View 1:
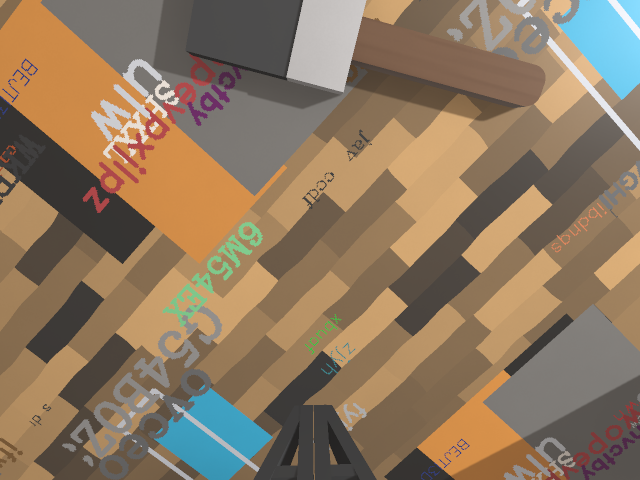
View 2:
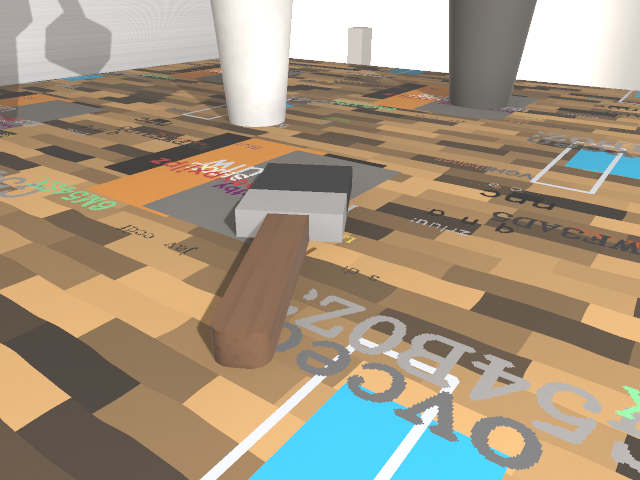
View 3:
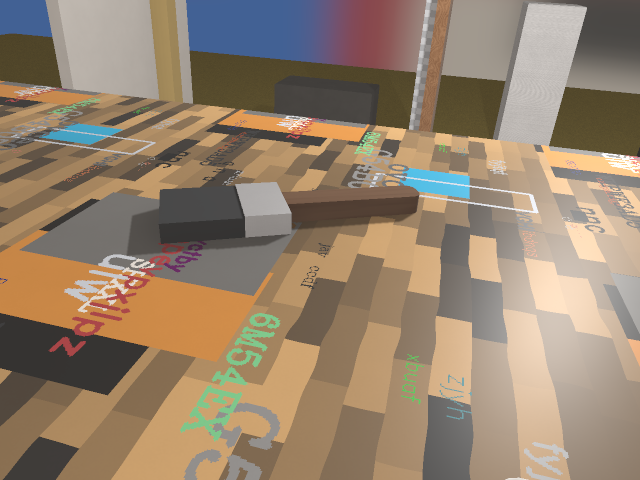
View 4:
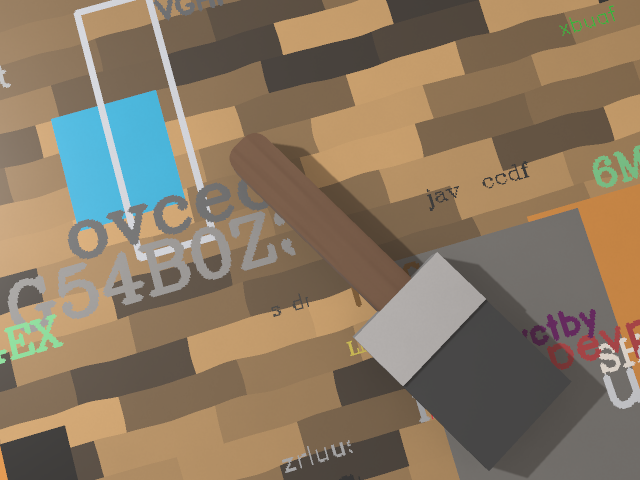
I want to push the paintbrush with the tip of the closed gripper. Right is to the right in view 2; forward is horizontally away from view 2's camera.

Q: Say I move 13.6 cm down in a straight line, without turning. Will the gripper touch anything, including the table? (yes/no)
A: yes
